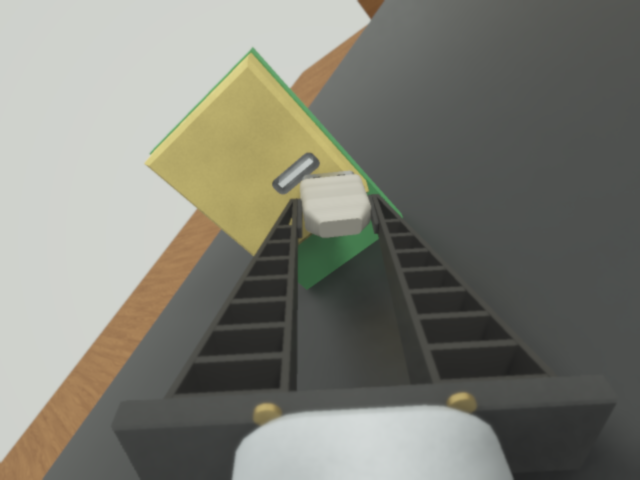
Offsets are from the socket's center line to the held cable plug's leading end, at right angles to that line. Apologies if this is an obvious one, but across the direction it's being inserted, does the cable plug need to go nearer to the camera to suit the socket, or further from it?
nearer
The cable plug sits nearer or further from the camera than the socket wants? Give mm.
Further, 2.4 mm.
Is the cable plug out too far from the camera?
Yes
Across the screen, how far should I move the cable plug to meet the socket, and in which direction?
13.0 mm to the left
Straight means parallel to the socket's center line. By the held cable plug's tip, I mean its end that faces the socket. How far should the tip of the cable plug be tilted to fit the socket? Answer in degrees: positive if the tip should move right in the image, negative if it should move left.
+5°
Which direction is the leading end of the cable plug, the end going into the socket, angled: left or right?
left
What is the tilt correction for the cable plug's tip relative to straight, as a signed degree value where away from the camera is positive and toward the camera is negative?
+8°
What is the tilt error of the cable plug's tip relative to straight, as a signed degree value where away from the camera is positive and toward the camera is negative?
-8°
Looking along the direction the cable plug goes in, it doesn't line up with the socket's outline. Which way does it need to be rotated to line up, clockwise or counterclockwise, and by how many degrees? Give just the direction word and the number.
counterclockwise 38
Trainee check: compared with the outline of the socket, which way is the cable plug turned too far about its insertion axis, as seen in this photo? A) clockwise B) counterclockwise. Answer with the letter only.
A
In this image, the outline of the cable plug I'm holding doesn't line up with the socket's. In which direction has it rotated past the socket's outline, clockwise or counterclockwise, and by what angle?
Clockwise, 38°.
